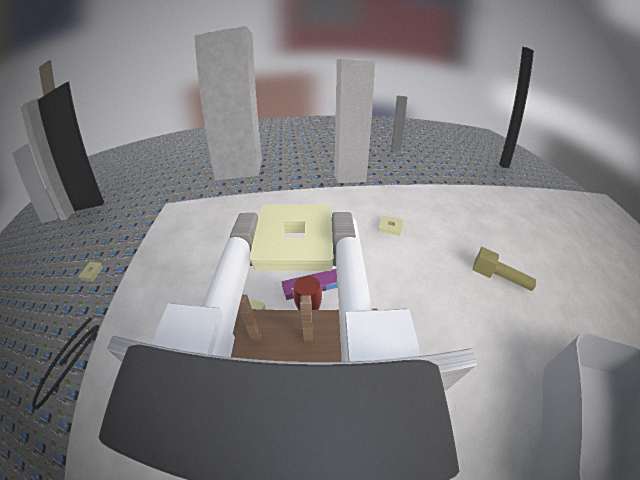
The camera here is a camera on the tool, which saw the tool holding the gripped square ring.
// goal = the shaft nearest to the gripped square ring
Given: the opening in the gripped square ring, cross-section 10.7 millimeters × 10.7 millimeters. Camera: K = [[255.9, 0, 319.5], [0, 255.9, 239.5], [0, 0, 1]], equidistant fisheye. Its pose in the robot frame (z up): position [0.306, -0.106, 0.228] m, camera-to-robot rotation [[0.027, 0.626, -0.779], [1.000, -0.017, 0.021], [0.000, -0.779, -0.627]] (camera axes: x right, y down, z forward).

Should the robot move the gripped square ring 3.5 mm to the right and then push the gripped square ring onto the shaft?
No. Tilt the gripped square ring's top 9° further from the camera, pivoting on its lower end. Then make that move, and guide it straight on.

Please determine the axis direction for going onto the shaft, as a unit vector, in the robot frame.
[0.00, 0.00, -1.00]

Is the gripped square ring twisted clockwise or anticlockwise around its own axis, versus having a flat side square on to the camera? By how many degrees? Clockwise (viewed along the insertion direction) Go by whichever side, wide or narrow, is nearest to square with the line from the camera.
9° clockwise

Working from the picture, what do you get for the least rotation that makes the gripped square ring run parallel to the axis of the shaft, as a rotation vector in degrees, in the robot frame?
[0, -10, 0]

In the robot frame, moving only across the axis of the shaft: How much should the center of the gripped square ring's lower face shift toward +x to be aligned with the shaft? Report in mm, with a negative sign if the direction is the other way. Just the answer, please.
1.1

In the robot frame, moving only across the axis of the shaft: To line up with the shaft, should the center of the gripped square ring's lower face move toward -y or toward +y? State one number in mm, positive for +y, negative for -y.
3.6
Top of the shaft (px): (305, 298)
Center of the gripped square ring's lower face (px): (294, 240)
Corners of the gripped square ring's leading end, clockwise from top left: (264, 216), (330, 215), (332, 271), (252, 270)
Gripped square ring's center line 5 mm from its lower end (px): (293, 233)
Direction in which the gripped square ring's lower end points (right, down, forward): [0.00, 0.66, 0.75]
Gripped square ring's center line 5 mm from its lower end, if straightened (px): (294, 232)
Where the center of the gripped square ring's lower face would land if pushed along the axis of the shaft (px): (299, 296)
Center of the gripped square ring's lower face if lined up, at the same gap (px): (302, 242)
